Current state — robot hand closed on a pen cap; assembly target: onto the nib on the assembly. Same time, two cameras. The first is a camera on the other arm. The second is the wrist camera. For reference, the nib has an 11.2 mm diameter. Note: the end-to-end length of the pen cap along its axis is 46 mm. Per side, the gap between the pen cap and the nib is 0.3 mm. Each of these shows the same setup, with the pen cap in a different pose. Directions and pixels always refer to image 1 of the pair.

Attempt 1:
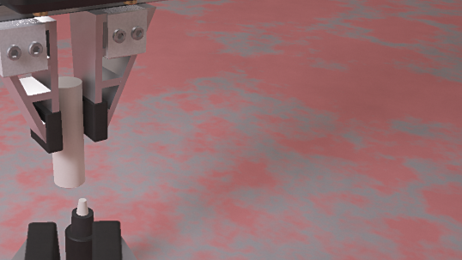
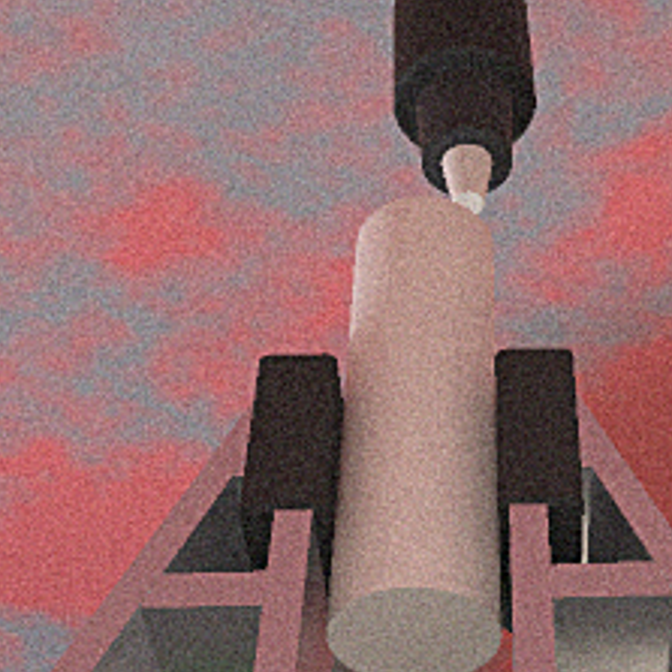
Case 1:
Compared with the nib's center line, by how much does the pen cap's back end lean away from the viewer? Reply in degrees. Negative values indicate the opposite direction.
0
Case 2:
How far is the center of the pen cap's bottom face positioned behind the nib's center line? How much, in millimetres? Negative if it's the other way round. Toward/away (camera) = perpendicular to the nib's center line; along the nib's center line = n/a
0.9
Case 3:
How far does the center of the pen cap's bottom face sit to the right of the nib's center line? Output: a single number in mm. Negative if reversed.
-5.6

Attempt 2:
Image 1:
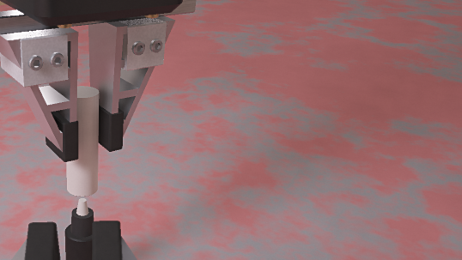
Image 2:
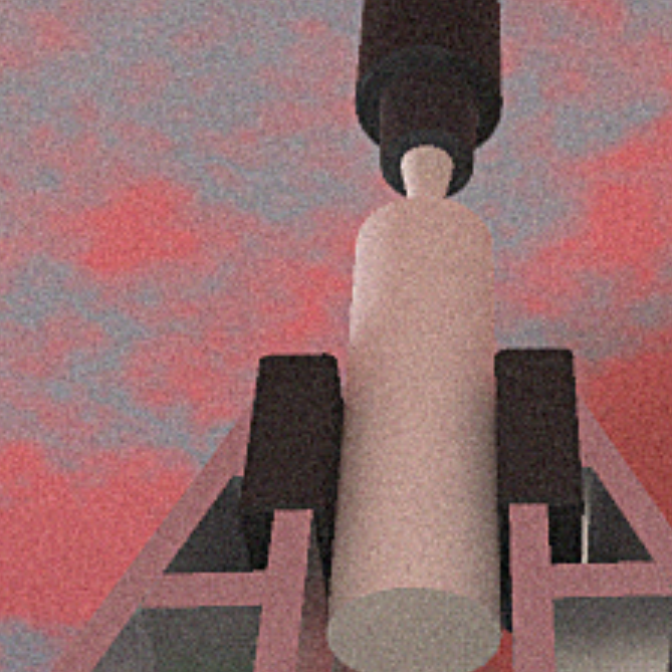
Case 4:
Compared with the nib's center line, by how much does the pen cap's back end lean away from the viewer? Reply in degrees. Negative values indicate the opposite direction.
0
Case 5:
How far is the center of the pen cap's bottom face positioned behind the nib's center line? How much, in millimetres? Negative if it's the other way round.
0.0
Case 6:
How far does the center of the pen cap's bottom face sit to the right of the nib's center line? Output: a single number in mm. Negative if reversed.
0.0
